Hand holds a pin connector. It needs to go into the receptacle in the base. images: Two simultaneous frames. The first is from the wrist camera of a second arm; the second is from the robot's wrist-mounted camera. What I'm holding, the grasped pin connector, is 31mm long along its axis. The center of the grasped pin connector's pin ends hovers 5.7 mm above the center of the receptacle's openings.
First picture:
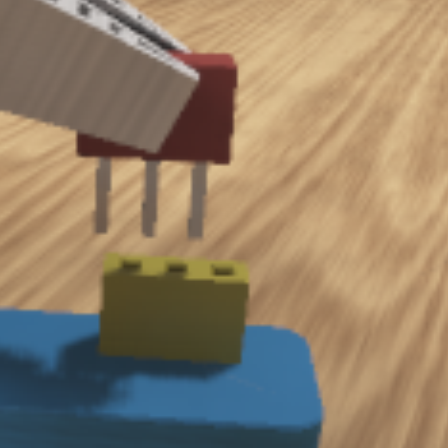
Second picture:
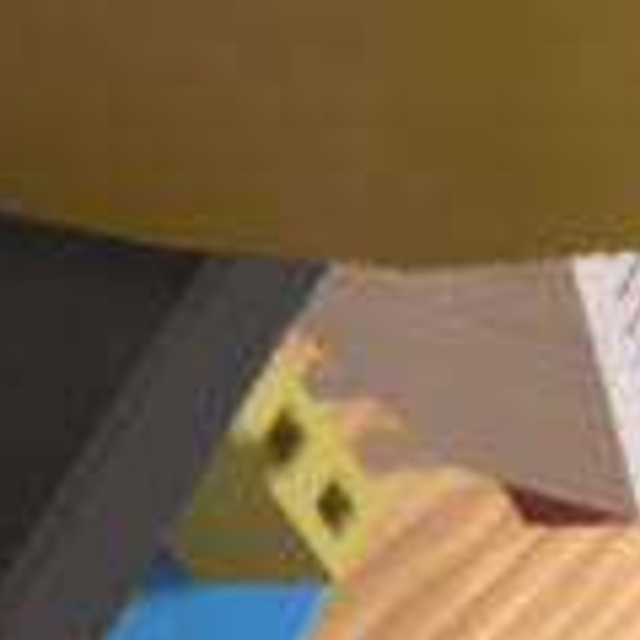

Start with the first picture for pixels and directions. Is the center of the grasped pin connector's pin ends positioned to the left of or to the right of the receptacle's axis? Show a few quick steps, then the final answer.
Tip at (147, 233), receptacle at (176, 267)
Gap along the axis ≈ 5.7 mm
Pushed straight in, it lands at (145, 264)
Its miss has a component of 30.5 px to the left
Scale that way ≈ 5.81 px/mm
Offset = 30.5 / 5.81 = 5.2 mm
Answer: Left

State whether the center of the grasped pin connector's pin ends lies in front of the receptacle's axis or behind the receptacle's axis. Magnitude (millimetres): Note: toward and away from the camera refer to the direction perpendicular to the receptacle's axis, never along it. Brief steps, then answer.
The first picture: tip at (147, 233), receptacle at (176, 267)
The second picture: tip at (312, 380), receptacle at (287, 436)
Let g be the gap along the axis, d the offset away from the first picture's camera, and s the offset to the right in the first picture
s ≈ -5.3 mm
In the first picture it looks 5.3 mm out along the axis: 0.92 g + 0.39 d + 0.01 s = 5.3
In the second picture it looks -4.1 mm across the axis (down is positive): -0.65 d + 0.76 s = -4.1
Solving: g = 5.8 mm, d = 0.1 mm
Answer: 0.1 mm behind

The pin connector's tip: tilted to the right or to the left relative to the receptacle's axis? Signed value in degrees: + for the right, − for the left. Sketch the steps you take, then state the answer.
Tip at (147, 233)
10 mm back along its center line: (151, 178)
If it were straight, that would be at (151, 178)
The difference has a component of 0.0 px to the left
At about 5.99 px/mm, that's 0.0 / 5.99 = 0.0 mm
Its back end leans asin(0.0 / 10) = 0° that way
Answer: 0
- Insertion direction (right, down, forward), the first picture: [-0.02, 0.92, 0.38]
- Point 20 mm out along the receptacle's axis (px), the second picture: (498, 419)
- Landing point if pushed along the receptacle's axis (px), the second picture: (255, 386)

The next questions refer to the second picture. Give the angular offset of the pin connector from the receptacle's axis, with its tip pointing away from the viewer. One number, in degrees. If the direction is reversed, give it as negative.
0
